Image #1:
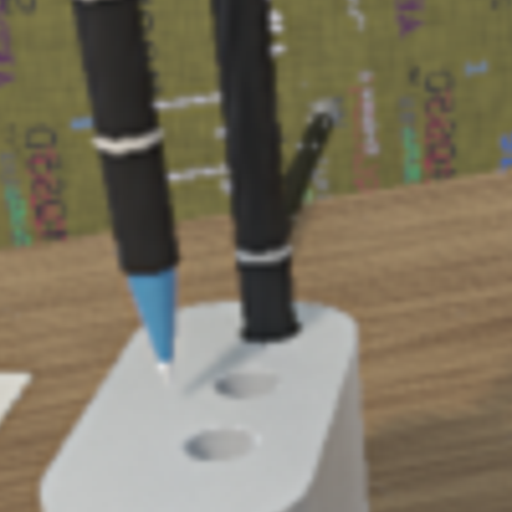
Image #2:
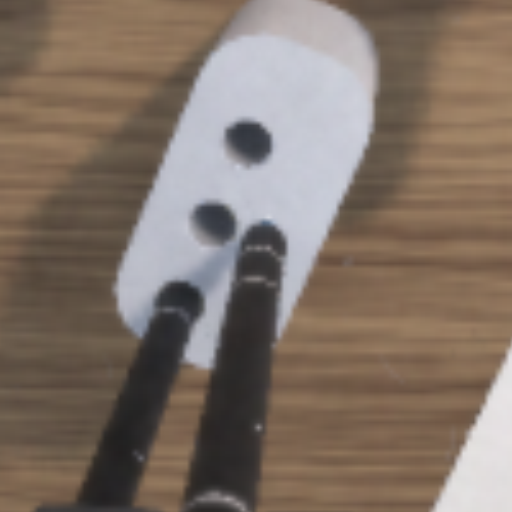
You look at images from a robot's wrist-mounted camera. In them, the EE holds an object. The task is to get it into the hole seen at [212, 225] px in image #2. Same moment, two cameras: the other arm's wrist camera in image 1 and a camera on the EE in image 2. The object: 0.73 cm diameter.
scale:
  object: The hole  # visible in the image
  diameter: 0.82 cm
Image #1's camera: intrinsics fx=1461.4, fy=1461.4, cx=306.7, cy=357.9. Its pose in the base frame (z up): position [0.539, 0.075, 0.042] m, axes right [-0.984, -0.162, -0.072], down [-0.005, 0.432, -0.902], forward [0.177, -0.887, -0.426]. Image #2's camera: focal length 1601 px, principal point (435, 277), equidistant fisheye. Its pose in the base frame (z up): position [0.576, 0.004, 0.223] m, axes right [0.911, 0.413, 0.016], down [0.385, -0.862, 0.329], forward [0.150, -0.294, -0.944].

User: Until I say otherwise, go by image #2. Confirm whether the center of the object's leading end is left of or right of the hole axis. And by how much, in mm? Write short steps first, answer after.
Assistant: Leading end at (267, 219), hole at (212, 225)
Gap along the axis ≈ 1.8 mm
Pushed straight in, it lands at (268, 216)
Its miss has a component of 50.5 px right
Scale that way ≈ 5.85 px/mm
Offset = 50.5 / 5.85 = 8.6 mm
Answer: 8.6 mm right
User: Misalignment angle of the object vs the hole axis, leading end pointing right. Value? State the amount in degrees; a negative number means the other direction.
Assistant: -1
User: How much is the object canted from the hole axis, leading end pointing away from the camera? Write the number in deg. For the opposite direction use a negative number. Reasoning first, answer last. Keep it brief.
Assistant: If it were straight, the object would be seen about 18° from end-on
It's seen about 14° from end-on
Its back end leans 18 - 14 = 4° toward the camera, so its leading end points away from the camera
Answer: 4
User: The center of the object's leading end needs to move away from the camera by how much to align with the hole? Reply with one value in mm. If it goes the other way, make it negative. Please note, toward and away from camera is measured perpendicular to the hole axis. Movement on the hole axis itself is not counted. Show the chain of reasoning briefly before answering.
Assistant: Image #2: leading end at (267, 219), hole at (212, 225)
Image #1: leading end at (171, 388), hole at (247, 382)
Let g be the gap along the axis, d the offset away from image #2's camera, and s the offset to the right in image #2
s ≈ 8.6 mm
In image #2 it looks -4.4 mm out along the axis: 0.32 g + 0.95 d - 0.05 s = -4.4
In image #1 it looks 0.2 mm out along the axis: 0.9 g + 0.43 d + 0.07 s = 0.2
Solving: g = 1.8 mm, d = -4.8 mm
Answer: 4.8
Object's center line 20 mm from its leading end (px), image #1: (146, 240)
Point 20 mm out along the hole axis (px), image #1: (232, 231)
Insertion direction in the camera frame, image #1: [0.07, 0.90, 0.43]
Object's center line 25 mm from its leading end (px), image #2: (261, 257)
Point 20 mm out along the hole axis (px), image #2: (197, 263)
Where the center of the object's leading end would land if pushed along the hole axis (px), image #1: (172, 401)
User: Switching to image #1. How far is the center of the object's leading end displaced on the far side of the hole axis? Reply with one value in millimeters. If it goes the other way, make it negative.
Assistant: -3.0
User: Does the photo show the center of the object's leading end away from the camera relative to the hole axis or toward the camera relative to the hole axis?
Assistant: Toward
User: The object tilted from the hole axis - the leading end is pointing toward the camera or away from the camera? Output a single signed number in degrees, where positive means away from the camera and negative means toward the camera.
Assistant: 4
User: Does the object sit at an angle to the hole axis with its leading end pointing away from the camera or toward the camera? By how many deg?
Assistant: 4 deg away
